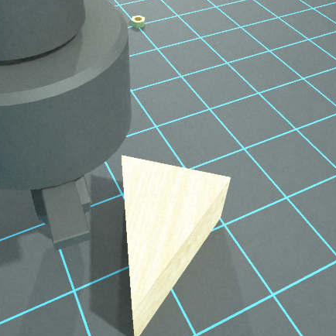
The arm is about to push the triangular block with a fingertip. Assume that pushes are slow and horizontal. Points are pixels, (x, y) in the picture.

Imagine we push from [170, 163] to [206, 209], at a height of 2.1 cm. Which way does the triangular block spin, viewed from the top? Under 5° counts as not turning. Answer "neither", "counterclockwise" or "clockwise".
clockwise
